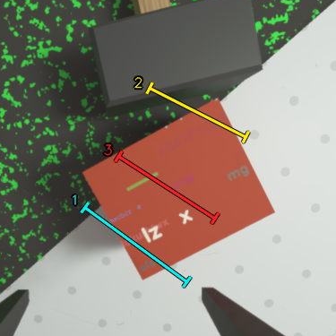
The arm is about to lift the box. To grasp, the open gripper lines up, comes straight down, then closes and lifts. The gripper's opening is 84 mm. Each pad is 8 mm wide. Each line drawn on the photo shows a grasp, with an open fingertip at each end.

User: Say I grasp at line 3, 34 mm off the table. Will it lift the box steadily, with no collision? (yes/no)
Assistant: no
